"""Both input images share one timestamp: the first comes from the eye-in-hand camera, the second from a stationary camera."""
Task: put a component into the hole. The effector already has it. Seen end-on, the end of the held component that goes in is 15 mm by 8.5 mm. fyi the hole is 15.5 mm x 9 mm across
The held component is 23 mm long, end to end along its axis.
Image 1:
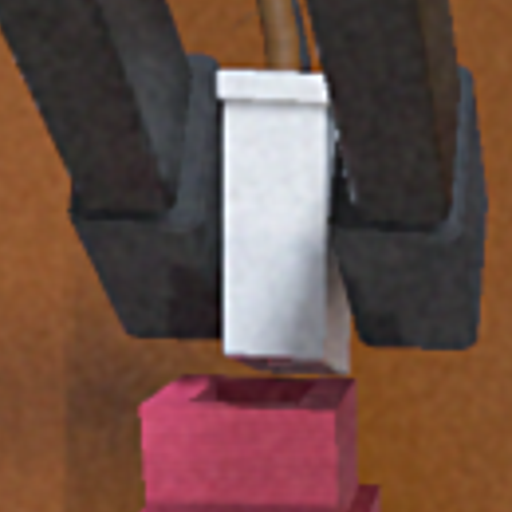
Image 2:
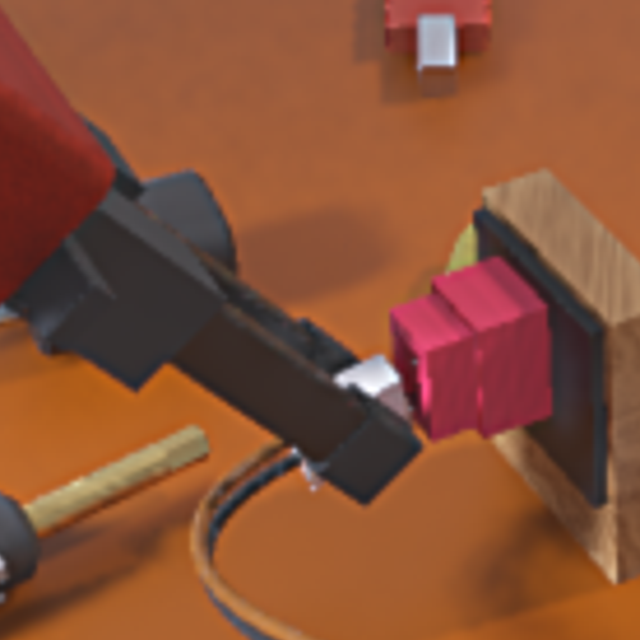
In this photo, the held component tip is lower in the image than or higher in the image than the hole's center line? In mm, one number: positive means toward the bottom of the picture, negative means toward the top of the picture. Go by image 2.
2
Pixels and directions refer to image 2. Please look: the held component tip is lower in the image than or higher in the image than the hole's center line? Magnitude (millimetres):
2 mm lower
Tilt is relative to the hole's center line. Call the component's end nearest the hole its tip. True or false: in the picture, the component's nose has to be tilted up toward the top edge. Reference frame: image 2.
False
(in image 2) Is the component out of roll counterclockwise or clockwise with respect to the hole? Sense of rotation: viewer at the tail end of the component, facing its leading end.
clockwise
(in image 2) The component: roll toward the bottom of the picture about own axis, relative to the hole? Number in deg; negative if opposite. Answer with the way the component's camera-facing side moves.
4
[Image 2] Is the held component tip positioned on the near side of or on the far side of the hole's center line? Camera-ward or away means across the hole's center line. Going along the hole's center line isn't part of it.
far side
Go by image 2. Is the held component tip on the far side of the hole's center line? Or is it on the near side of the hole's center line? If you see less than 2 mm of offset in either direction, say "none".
far side
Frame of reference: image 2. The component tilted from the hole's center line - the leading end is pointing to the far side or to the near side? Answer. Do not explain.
near side
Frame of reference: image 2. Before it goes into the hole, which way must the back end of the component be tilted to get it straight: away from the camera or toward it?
The back end must be tilted 8° toward the camera.
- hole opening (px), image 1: (255, 391)
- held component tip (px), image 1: (289, 366)
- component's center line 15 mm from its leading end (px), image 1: (290, 190)
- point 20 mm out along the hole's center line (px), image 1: (245, 144)
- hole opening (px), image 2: (410, 376)
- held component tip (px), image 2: (398, 392)
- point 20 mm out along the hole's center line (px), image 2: (316, 409)
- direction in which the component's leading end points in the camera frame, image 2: [0.85, -0.47, 0.23]
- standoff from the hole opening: 2 mm
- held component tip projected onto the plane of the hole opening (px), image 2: (406, 389)
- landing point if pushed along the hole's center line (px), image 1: (289, 385)
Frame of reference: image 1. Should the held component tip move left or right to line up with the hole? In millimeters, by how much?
3 mm left
